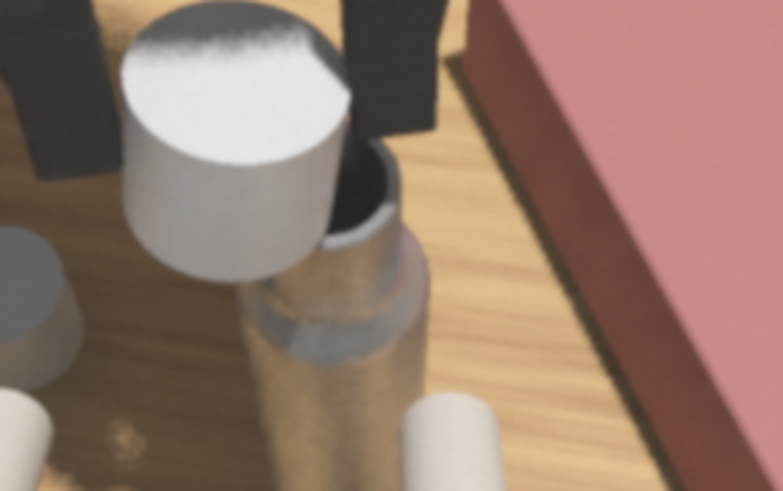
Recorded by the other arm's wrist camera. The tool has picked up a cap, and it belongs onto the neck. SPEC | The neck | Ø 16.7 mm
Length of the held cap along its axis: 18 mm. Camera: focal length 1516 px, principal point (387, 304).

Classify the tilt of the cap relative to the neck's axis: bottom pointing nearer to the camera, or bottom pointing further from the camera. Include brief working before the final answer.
If it were straight, the cap would be seen about 32° from end-on
It's seen about 40° from end-on
Its back end leans 40 - 32 = 8° further from the camera, so its bottom points nearer to the camera
So: Nearer
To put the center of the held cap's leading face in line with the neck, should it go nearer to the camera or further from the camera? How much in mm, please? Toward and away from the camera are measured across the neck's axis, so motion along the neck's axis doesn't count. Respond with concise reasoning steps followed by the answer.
Bottom at (227, 200), neck at (325, 181)
Gap along the axis ≈ 3.7 mm
Pushed straight on, it lands at (231, 218)
Its miss has a component of 25.9 px nearer to the camera
Scale that way ≈ 7.99 px/mm
Offset = 25.9 / 7.99 = 3.2 mm
So: Further, 3.2 mm
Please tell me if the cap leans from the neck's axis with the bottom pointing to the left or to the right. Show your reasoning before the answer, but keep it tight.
Bottom at (227, 200)
10 mm back along its center line: (233, 135)
If it were straight, that would be at (218, 147)
The difference has a component of 15.6 px to the right
At about 10.18 px/mm, that's 15.6 / 10.18 = 1.5 mm
Its back end leans asin(1.5 / 10) = 9° that way, so its bottom points to the left
So: Left
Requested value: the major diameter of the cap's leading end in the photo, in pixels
206 px
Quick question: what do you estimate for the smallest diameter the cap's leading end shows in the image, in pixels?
158 px
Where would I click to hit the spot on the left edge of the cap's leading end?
(123, 202)
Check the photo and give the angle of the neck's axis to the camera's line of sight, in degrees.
32°
